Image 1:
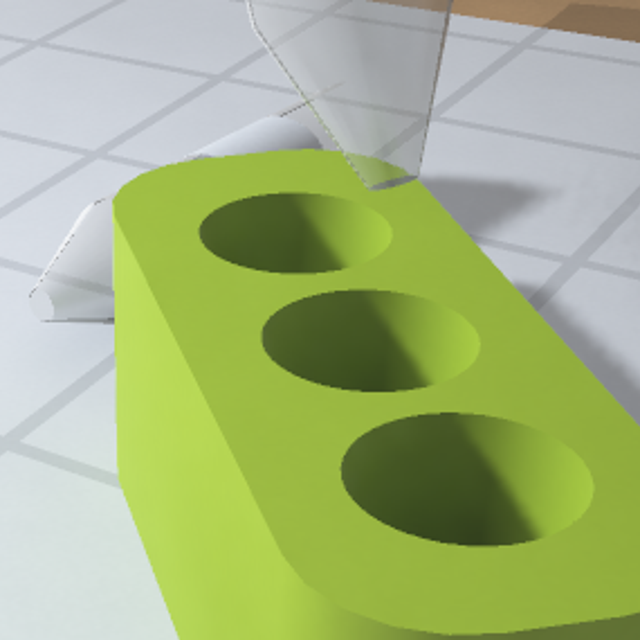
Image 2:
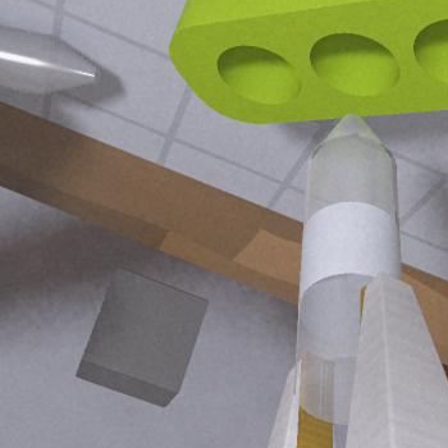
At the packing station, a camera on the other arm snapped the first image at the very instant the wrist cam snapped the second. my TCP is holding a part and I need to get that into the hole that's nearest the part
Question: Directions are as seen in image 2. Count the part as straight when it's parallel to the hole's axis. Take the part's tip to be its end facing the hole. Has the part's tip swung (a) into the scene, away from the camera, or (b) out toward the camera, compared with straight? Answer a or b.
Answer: a

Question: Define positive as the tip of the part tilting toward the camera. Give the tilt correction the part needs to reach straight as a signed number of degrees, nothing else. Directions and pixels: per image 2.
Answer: 20

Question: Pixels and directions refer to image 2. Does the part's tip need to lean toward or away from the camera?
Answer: It needs to lean toward the camera.

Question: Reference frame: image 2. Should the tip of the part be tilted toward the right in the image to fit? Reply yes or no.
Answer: yes

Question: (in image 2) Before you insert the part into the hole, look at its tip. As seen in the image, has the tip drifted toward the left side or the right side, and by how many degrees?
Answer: The left side, 9 degrees

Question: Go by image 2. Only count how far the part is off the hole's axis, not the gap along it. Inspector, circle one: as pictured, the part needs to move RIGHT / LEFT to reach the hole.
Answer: Left

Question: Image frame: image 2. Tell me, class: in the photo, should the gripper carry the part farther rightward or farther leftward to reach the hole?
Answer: It should carry it farther leftward.

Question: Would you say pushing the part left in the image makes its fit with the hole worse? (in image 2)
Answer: No
